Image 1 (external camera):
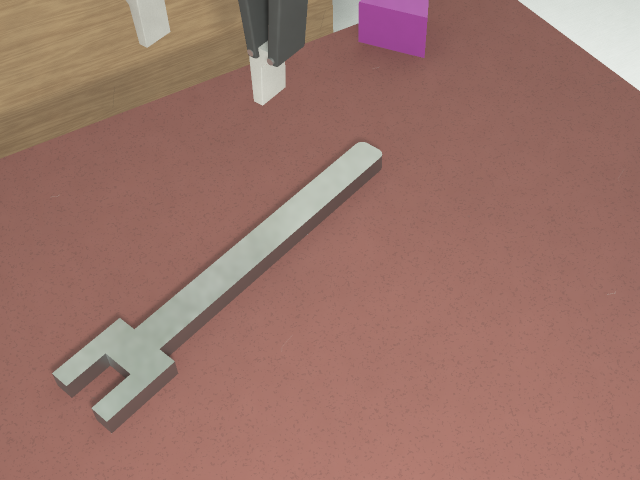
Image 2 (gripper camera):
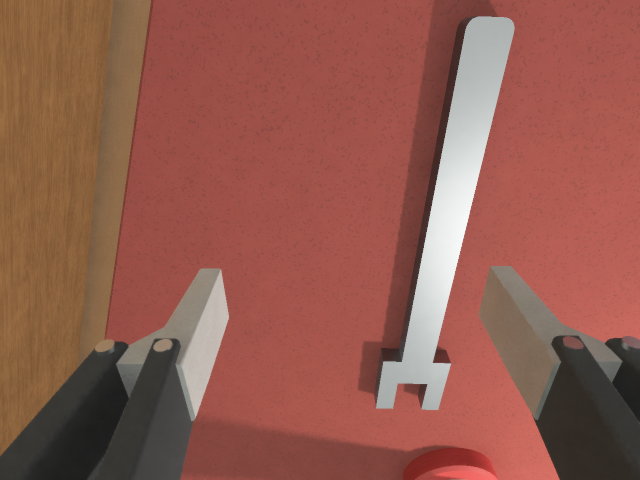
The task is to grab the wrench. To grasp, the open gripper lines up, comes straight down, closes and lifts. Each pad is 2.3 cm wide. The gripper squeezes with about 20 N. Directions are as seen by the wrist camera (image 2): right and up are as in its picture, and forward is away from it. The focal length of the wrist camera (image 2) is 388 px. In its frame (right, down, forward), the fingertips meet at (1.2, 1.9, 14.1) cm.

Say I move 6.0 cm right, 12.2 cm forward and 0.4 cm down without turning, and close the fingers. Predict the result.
It's held firmly, and lifts cleanly.

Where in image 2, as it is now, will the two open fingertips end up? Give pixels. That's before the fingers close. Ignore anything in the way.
(357, 274) and (496, 273)

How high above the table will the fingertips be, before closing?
0.8 cm

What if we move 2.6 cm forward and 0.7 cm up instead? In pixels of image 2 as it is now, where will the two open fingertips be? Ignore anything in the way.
(239, 268) and (458, 266)

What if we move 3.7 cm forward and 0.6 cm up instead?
(244, 269) and (449, 267)

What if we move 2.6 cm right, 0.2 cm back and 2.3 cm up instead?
(297, 230) and (559, 227)

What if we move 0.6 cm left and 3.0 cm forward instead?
(229, 284) and (442, 282)
